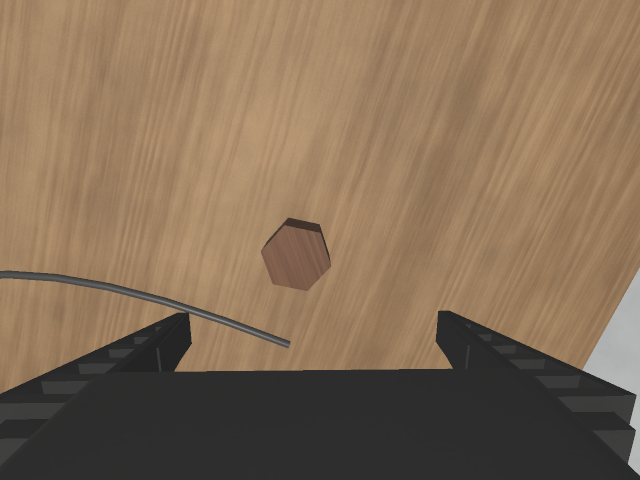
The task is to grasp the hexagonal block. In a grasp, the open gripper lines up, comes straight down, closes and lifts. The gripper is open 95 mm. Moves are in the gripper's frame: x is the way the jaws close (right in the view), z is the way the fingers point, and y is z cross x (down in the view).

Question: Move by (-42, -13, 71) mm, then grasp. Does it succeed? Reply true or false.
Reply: false

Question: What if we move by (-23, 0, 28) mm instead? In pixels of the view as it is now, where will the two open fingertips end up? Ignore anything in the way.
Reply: (164, 300) and (367, 298)

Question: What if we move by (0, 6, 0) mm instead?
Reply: (191, 342) and (435, 340)
